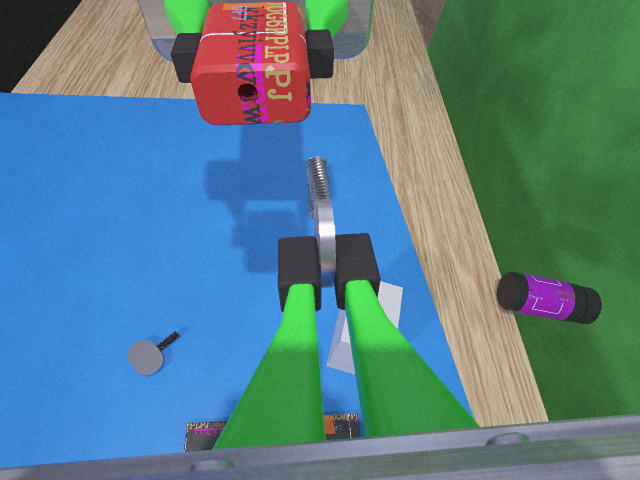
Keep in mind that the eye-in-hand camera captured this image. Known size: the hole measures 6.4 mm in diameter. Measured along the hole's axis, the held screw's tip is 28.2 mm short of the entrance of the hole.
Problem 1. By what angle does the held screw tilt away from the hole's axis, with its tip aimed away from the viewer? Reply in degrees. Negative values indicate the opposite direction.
-12.4
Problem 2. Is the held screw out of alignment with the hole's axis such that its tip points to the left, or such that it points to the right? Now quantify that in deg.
0.8° left
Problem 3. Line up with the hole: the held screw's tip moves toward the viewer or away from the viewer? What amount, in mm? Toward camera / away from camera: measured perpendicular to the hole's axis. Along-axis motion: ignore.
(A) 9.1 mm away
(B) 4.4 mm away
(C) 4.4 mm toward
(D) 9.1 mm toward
C
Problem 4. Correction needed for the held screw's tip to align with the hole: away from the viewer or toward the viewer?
Toward
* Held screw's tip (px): (316, 162)
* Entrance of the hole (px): (247, 92)
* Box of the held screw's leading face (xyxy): [306, 156, 326, 168]
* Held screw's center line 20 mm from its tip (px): (321, 224)
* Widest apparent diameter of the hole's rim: 21 px
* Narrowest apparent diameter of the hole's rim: 18 px
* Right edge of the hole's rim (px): (258, 93)
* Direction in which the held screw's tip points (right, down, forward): [-0.08, -0.90, 0.43]
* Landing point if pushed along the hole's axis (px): (310, 106)
